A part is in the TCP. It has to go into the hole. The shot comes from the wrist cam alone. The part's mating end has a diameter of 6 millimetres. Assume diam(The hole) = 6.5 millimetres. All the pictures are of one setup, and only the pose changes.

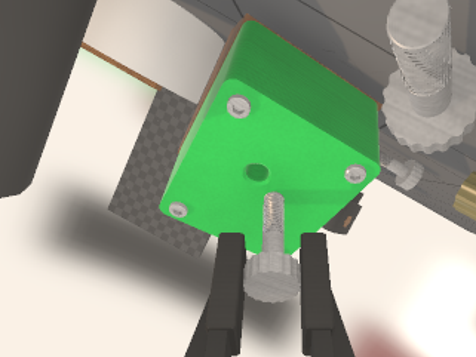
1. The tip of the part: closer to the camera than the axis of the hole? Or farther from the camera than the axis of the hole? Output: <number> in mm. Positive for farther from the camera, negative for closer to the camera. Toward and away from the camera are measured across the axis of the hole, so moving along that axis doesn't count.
+7.1
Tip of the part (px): (274, 198)
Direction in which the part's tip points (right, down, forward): [0.00, -0.82, 0.57]

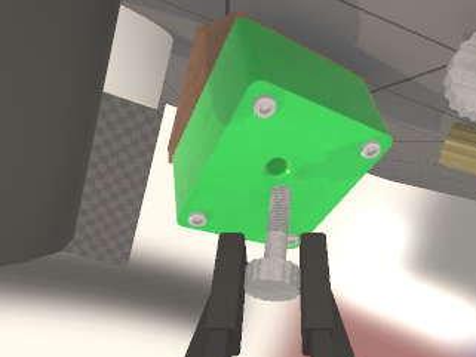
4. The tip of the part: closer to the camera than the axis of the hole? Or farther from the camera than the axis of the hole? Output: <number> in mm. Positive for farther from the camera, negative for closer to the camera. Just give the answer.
+3.6
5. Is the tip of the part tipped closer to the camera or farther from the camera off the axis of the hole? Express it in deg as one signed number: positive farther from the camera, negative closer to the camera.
-5
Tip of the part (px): (281, 191)
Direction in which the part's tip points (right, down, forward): [0.08, -0.90, 0.42]

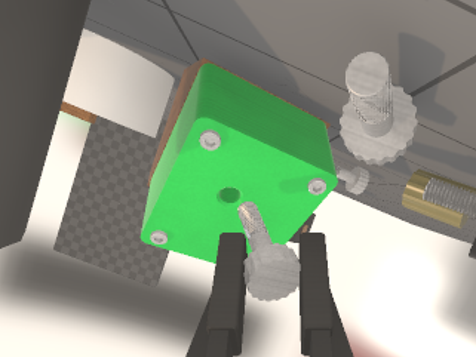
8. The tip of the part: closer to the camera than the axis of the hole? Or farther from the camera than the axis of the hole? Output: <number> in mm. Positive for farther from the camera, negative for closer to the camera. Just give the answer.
-2.1
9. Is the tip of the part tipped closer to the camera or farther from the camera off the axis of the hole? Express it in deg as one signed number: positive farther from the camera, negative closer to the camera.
+9
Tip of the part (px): (247, 209)
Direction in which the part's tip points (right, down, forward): [-0.29, -0.67, 0.68]

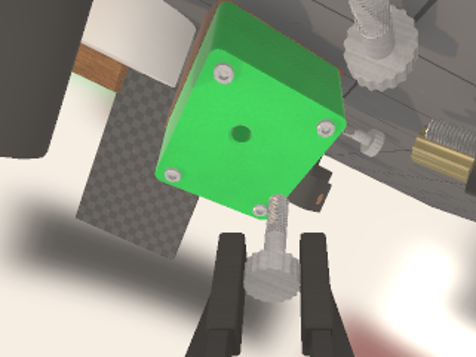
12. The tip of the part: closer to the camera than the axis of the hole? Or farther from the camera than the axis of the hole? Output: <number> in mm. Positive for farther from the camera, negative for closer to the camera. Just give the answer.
+2.6
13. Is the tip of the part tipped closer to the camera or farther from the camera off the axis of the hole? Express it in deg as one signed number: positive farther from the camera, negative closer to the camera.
+3
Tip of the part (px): (278, 201)
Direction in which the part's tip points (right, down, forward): [0.05, -0.79, 0.62]

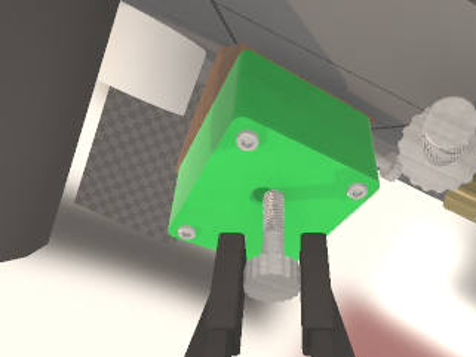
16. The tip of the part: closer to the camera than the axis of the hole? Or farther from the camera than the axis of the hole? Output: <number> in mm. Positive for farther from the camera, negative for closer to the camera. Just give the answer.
-1.0
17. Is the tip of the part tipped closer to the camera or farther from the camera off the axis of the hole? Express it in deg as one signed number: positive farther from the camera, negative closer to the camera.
0
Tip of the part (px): (273, 196)
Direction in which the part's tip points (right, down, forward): [0.00, -0.85, 0.53]
